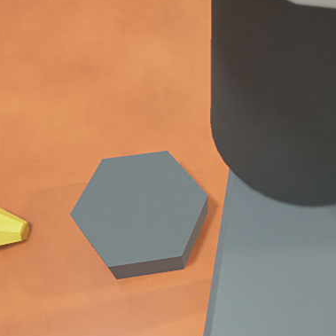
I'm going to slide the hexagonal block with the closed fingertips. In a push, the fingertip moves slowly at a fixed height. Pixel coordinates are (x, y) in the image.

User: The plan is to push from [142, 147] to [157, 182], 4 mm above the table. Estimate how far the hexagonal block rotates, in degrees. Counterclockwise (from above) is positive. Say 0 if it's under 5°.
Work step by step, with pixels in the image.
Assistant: In the image, it goes mostly down.
The center of mass is at [142, 213]. Projected to the push's height, it's at [144, 218].
The push's line passes right of the center of mass.
Pushing down, right of the center of mass, turns it clockwise.
Answer: -15
